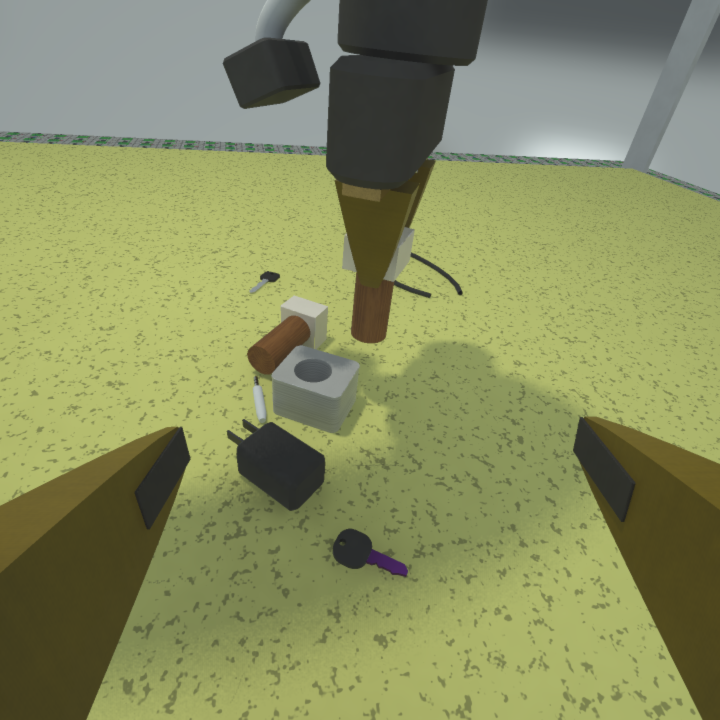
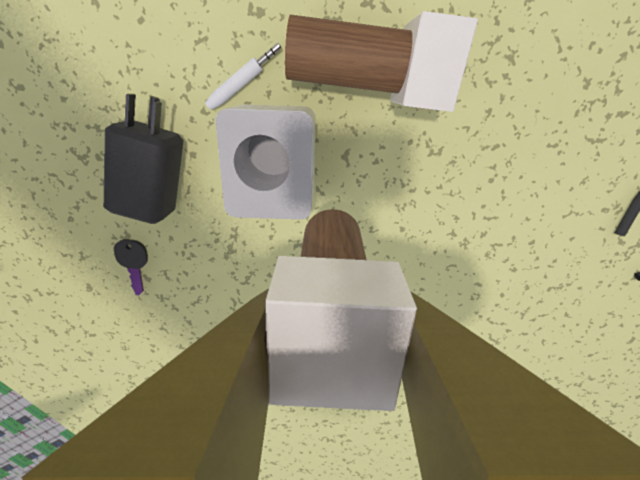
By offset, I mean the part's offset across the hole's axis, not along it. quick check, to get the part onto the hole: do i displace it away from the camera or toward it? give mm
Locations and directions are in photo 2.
toward the camera, 18 mm
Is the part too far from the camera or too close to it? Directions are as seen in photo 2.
Too far from the camera, by 18 mm.
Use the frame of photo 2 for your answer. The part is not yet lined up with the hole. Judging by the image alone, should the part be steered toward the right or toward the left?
Toward the left
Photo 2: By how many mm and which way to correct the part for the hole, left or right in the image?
40 mm left
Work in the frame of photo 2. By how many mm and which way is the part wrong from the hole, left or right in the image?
40 mm right
